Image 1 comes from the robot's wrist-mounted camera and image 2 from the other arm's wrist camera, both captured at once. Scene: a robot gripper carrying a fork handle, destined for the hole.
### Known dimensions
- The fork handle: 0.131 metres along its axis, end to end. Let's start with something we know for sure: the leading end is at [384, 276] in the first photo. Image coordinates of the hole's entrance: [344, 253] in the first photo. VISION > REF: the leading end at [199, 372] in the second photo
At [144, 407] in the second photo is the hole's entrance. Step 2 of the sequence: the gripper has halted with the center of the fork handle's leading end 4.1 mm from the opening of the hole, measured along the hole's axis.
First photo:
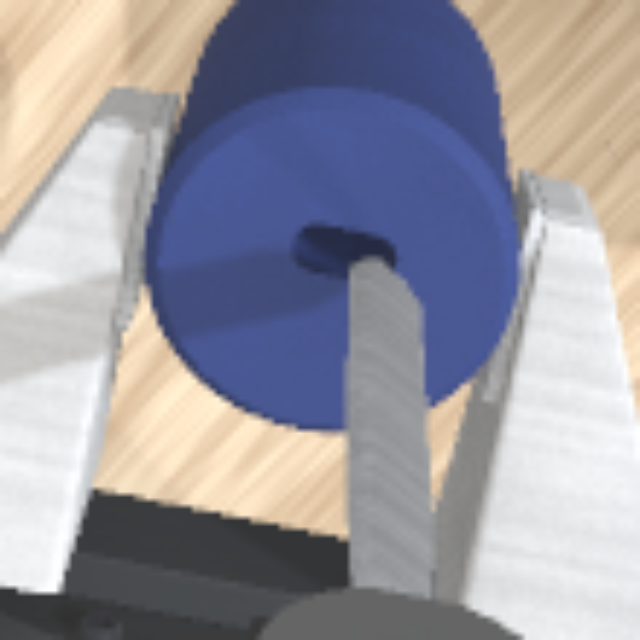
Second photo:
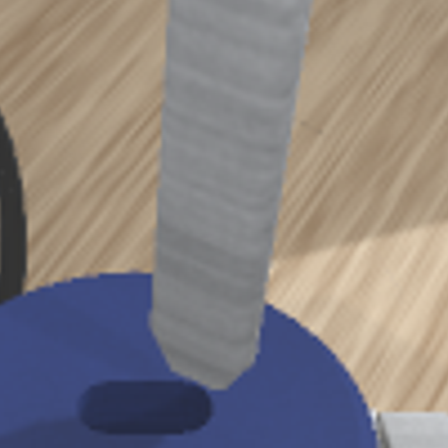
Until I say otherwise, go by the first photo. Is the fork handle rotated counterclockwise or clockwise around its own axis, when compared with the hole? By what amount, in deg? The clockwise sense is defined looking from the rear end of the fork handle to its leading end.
31° clockwise

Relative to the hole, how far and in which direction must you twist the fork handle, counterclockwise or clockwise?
Twist it 31° counterclockwise.

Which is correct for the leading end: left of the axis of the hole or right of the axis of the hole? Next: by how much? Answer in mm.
4.4 mm right

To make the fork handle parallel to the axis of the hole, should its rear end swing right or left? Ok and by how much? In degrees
1° left

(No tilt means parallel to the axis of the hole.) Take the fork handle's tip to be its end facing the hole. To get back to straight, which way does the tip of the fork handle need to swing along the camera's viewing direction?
Away from the camera

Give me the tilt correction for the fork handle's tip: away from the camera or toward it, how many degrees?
Away from the camera, 2°

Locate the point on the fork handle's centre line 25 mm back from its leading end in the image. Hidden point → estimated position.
[387, 392]

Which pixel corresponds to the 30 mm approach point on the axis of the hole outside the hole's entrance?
[335, 381]

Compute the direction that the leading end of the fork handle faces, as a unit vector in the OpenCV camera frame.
[-0.01, -0.45, 0.89]

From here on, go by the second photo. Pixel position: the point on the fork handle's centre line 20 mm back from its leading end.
[219, 183]

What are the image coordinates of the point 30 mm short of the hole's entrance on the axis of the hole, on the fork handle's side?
[147, 107]

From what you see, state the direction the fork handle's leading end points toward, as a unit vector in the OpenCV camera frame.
[-0.03, 0.54, 0.84]

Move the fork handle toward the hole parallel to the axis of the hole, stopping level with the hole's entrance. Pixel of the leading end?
[197, 405]

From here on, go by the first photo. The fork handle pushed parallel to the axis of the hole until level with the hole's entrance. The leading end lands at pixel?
[385, 260]
